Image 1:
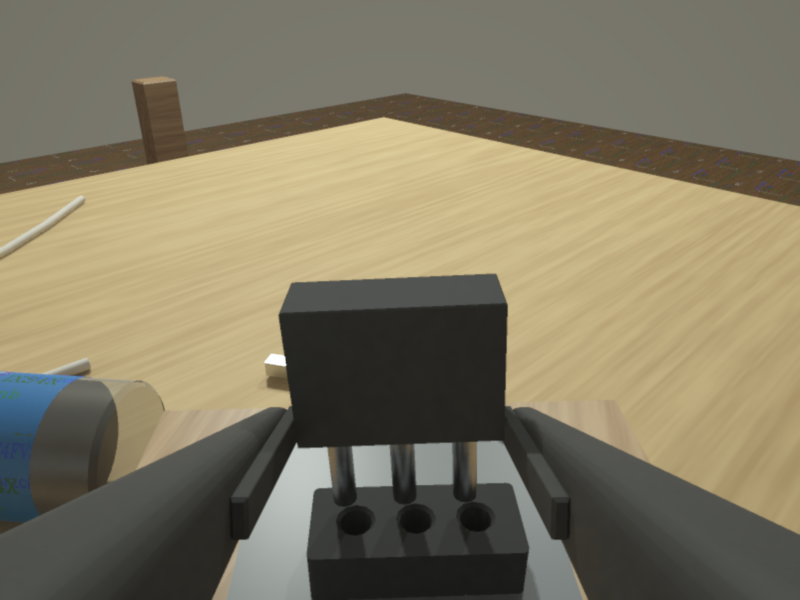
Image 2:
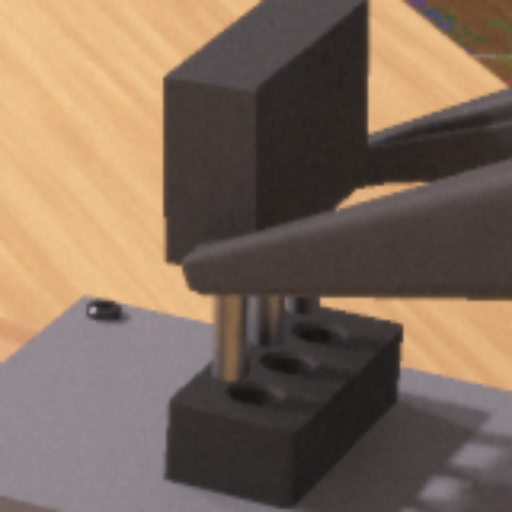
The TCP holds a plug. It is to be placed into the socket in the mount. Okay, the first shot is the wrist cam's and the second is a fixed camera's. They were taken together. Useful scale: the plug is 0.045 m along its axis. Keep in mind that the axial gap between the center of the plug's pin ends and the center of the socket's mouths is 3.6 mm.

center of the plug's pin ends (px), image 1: (404, 496)
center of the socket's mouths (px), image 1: (416, 518)
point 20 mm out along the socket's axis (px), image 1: (417, 440)
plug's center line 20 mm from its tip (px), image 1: (400, 413)
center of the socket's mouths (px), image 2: (288, 362)
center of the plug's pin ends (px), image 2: (267, 340)
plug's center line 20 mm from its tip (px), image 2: (267, 206)
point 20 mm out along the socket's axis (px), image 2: (298, 229)
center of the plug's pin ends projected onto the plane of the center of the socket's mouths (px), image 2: (265, 363)
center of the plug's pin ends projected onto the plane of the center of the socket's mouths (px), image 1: (404, 509)

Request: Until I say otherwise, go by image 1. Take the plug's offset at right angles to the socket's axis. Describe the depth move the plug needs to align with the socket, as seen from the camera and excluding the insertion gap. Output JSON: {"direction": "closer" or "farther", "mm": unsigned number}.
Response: {"direction": "closer", "mm": 2.3}

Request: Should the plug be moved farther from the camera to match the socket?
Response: No

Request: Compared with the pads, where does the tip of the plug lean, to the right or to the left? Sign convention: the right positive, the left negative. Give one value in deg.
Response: 3

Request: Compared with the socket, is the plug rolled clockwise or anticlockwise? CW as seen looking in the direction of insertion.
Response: clockwise

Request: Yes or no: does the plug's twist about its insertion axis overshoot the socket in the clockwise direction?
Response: Yes

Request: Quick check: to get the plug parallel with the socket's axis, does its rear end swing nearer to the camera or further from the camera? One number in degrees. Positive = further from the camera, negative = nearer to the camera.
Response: -3

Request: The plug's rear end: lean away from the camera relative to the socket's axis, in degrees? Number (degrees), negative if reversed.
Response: 3

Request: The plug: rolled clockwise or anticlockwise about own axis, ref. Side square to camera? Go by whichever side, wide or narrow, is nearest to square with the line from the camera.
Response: clockwise

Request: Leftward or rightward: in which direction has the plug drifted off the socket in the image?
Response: Leftward

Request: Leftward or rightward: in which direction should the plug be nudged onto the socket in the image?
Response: Rightward

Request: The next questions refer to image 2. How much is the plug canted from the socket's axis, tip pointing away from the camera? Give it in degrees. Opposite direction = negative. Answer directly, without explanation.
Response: 1

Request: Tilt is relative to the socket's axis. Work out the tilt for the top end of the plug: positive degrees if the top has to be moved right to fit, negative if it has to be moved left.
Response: +4°

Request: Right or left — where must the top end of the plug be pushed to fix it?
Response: It must be pushed to the right.
